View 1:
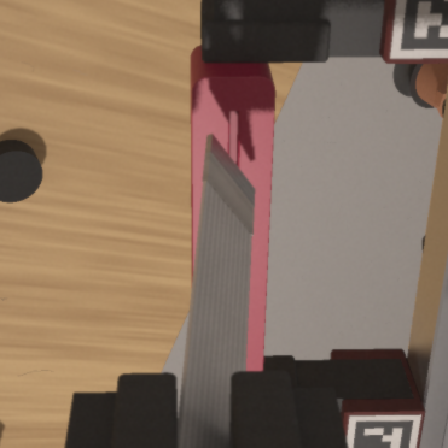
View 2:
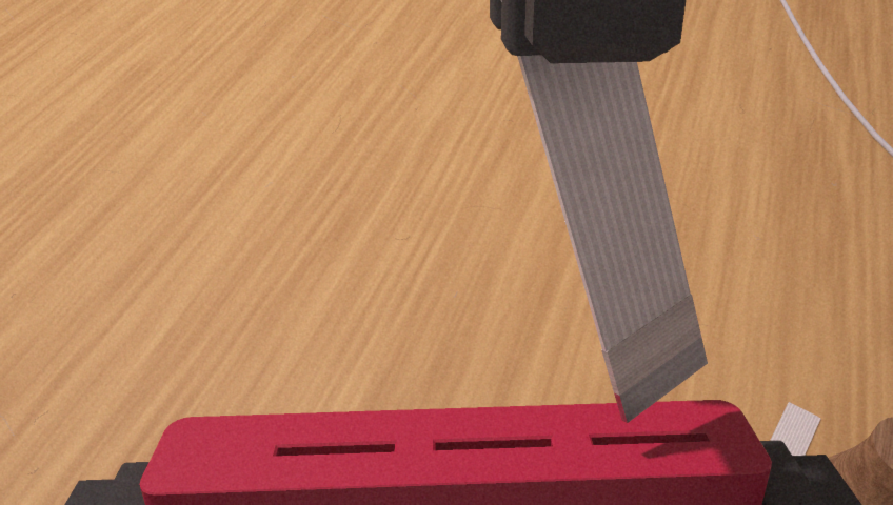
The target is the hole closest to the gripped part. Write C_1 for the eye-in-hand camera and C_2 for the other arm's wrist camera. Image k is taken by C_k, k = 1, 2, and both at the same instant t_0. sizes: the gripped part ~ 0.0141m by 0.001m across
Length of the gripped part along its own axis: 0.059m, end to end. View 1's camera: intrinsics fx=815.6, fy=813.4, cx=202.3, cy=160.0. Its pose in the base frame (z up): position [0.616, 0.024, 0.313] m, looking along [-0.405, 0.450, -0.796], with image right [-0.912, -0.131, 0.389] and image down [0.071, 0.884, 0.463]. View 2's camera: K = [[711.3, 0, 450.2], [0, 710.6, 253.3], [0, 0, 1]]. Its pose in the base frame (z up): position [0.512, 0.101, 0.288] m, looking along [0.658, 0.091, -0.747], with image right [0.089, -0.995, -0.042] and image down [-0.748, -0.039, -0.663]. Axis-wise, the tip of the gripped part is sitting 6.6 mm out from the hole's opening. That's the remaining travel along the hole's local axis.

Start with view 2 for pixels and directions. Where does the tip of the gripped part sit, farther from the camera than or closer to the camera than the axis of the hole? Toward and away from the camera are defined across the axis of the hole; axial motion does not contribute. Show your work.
View 2: leading end at (665, 391), hole at (650, 437)
View 1: leading end at (231, 162), hole at (233, 151)
Let g be the gap along the axis, d the offset away from view 2's camera, and s the offset to the right in view 2
s ≈ 1.0 mm
In view 2 it looks 5.8 mm out along the axis: 0.77 g + 0.64 d = 5.8
In view 1 it looks -0.6 mm across the axis (right is positive): -0.87 d + 0.49 s = -0.6
Solving: g = 6.5 mm, d = 1.3 mm
Answer: Farther

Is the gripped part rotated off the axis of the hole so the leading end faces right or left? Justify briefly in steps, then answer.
Leading end at (665, 391)
30 mm back along its center line: (606, 163)
If it were straight, that would be at (701, 157)
The difference has a component of 93.1 px left
At about 9.82 px/mm, that's 93.1 / 9.82 = 9.5 mm
Its tail end leans asin(9.5 / 30) = 18° that way, so its leading end points right
Answer: Right

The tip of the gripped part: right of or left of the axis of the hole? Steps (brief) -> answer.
Leading end at (665, 391), hole at (650, 437)
Gap along the axis ≈ 6.6 mm
Pushed straight in, it lands at (659, 433)
Its miss has a component of 8.5 px right
Scale that way ≈ 8.36 px/mm
Offset = 8.5 / 8.36 = 1.0 mm
Answer: Right

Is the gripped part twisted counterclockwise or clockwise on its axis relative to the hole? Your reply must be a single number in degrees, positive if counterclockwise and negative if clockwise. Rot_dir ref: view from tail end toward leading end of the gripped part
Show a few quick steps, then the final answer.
Across its leading end, its midline runs from (624, 421) to (704, 362)
Matched to the hole, that would run from (610, 407) to (722, 374)
So it's rolled about 30° counterclockwise
Answer: +30
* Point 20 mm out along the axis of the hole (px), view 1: (242, 213)
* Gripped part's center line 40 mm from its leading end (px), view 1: (215, 388)
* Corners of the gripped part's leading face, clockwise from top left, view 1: (206, 135), (212, 133), (255, 189), (250, 190)
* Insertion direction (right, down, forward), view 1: [-0.03, -0.46, 0.89]
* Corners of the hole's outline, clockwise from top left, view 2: (591, 435), (706, 431), (710, 439), (593, 443)
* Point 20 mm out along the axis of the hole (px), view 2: (670, 300)
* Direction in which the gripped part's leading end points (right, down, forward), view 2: [0.32, 0.88, 0.35]
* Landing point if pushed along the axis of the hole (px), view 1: (229, 144)
